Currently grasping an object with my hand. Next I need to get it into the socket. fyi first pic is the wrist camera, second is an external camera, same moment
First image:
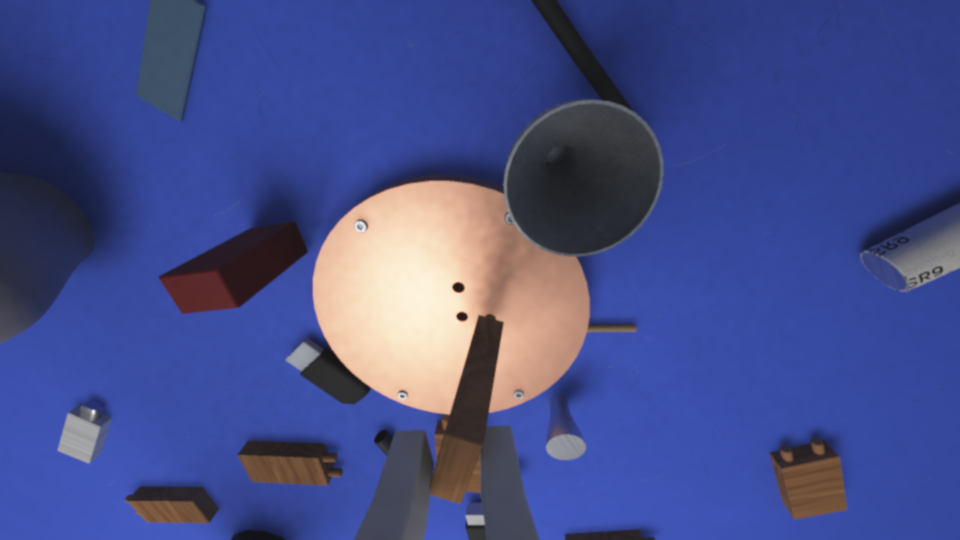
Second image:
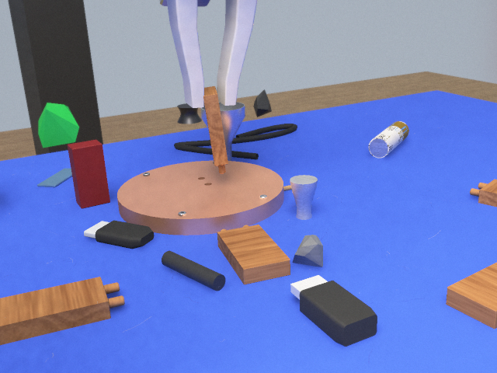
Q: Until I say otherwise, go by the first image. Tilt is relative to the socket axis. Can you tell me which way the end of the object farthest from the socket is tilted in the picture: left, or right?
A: Left
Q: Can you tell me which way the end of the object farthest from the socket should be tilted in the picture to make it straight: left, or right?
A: Right
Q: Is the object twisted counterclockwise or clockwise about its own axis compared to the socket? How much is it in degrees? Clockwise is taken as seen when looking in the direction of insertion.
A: 18° clockwise
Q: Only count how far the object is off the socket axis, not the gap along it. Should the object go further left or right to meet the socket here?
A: left
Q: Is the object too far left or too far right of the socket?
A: right
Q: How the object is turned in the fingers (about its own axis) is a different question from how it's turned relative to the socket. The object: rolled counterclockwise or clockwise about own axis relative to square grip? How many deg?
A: 18° clockwise
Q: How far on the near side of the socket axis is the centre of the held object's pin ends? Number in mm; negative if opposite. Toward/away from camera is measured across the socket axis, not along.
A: -6.9
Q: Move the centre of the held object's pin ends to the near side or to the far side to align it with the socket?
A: Near side
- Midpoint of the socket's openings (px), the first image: (460, 302)
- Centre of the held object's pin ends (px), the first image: (486, 332)
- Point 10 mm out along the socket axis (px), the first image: (457, 314)
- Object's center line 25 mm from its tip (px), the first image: (476, 370)
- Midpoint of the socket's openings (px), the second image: (204, 181)
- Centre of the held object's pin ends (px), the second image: (221, 169)
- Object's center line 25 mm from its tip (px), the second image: (217, 140)
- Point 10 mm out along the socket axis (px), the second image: (204, 169)
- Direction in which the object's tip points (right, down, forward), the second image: [0.12, 0.92, 0.38]
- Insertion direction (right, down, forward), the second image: [0.04, 0.93, 0.35]
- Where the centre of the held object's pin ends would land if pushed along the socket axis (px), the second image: (222, 182)
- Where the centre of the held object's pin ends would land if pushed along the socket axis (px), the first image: (487, 318)
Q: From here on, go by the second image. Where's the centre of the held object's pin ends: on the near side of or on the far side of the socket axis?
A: Near side
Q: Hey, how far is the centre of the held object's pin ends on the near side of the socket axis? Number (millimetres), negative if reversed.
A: 5.0
